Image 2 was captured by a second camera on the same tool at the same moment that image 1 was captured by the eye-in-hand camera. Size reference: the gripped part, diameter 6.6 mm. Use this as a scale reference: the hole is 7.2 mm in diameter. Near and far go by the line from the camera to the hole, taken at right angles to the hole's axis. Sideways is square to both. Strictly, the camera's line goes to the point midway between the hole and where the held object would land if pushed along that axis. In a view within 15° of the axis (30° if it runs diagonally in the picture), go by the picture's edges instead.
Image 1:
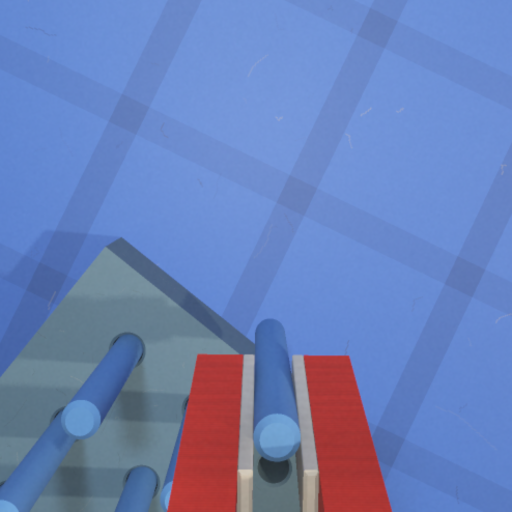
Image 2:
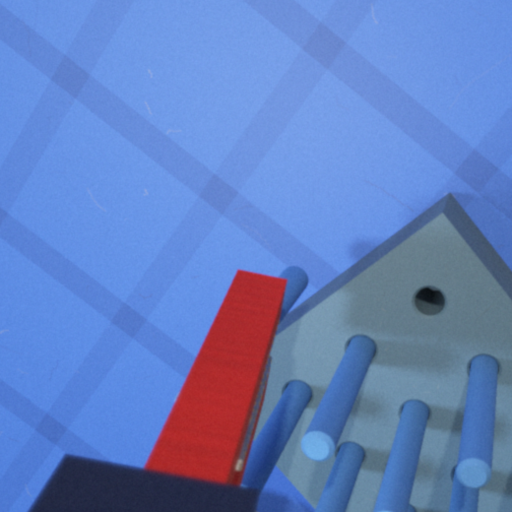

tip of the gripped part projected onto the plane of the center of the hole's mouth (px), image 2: (300, 272)
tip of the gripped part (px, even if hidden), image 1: (270, 332)
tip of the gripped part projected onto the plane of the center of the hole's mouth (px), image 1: (269, 328)
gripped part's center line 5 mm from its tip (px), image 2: (290, 285)
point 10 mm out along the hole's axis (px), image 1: (274, 487)
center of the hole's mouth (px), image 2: (429, 302)
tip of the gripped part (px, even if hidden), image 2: (295, 278)
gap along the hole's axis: 4 mm
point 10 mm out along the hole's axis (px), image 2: (424, 318)
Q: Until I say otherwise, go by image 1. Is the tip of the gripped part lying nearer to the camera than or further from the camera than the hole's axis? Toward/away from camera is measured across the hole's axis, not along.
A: nearer
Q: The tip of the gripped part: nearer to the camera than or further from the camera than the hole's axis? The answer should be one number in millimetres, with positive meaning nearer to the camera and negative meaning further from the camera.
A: 32
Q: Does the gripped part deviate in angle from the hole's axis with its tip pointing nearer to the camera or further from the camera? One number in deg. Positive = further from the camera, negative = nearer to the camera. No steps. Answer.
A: 0
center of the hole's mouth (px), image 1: (273, 468)
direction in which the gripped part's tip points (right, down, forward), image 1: [-0.01, 0.02, 1.00]
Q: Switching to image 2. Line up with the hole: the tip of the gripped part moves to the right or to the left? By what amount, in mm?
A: 30 mm right
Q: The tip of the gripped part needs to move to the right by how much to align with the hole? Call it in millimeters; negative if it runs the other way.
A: 30
